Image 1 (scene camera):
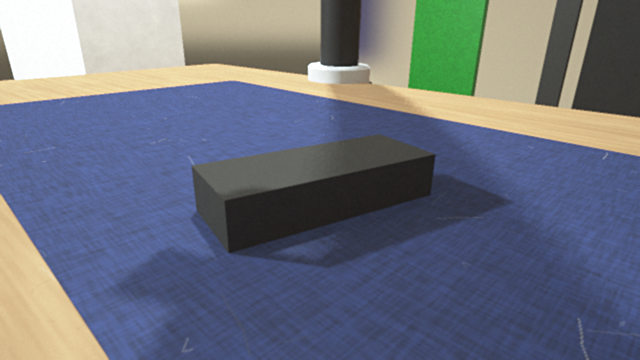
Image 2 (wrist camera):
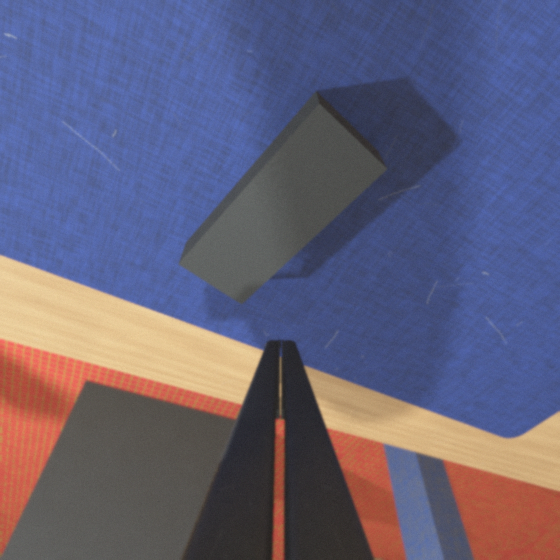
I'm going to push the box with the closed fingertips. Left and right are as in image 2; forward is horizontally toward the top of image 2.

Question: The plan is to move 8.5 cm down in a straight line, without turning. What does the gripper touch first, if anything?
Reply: The box
